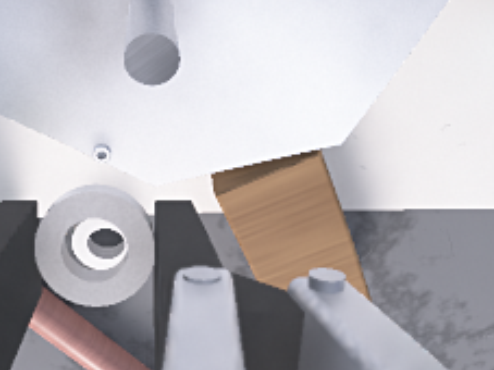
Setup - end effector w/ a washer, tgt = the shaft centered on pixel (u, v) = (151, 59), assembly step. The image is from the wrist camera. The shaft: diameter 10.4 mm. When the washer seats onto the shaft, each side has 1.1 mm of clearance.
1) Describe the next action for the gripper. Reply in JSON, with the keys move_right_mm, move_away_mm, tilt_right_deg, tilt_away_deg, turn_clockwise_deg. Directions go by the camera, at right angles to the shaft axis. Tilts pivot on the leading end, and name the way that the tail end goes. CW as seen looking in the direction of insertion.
{"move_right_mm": 7.9, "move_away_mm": -34.2, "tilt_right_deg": 1, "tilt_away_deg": 18, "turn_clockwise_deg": 0}
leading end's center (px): (97, 240)
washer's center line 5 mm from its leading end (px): (95, 248)
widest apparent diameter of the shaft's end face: 57 px
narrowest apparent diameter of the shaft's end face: 52 px
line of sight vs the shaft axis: 19 degrees
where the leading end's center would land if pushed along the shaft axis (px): (100, 210)
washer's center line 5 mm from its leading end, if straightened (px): (95, 255)
